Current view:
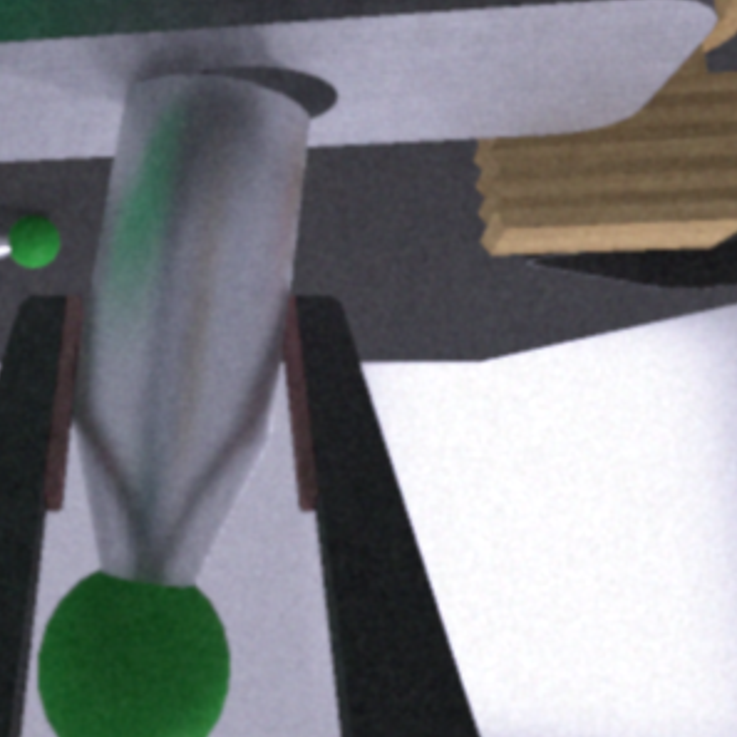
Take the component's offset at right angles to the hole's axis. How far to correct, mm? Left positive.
-3.5 mm

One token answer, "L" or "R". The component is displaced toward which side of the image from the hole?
L

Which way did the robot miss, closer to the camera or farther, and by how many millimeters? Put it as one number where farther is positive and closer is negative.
-3.9 mm

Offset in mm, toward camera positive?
3.9 mm

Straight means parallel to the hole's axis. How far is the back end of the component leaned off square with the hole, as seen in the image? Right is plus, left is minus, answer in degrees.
-9°

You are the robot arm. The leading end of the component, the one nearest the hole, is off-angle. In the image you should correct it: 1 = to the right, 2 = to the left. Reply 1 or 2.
2
